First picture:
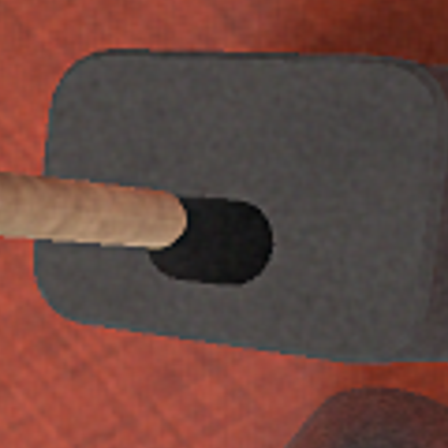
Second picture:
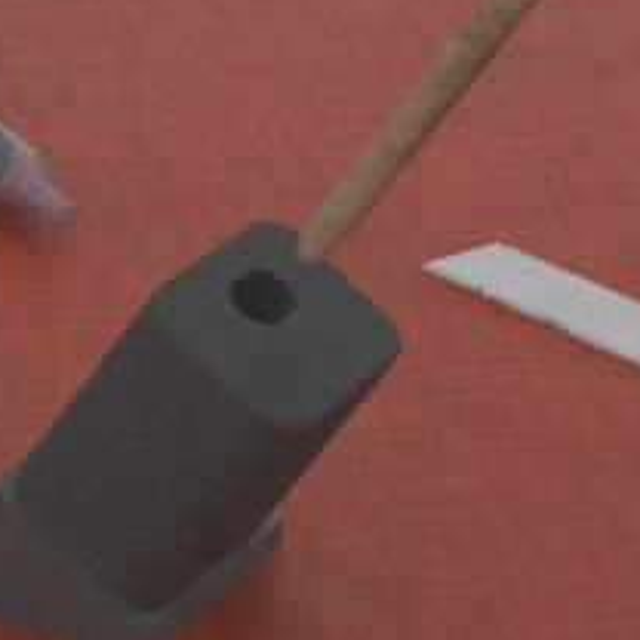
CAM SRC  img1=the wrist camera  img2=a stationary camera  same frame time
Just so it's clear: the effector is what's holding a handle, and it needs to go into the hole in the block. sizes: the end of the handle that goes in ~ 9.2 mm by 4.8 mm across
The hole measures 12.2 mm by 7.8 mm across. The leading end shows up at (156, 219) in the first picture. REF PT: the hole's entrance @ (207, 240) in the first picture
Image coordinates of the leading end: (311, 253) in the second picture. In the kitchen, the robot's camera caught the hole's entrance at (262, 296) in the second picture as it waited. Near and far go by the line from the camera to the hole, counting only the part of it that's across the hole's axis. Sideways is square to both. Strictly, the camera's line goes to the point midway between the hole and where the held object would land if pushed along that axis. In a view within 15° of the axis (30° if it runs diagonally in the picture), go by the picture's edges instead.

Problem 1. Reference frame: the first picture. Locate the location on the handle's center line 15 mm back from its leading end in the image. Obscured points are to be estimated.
(64, 210)

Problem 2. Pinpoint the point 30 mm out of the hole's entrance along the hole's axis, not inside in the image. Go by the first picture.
(26, 225)

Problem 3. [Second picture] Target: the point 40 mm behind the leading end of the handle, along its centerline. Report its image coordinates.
(483, 35)

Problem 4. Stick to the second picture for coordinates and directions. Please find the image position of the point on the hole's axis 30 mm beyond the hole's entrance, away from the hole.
(387, 137)

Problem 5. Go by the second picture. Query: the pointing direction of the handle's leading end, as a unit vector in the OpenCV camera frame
[-0.54, 0.71, 0.44]

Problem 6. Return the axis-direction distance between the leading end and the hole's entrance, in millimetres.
9.8 mm

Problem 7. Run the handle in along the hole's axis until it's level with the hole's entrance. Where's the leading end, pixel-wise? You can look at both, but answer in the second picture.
(270, 304)

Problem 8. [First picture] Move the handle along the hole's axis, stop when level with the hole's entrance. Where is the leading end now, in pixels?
(210, 224)

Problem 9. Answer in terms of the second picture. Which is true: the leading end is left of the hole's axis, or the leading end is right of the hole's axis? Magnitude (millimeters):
Right, 1.4 mm
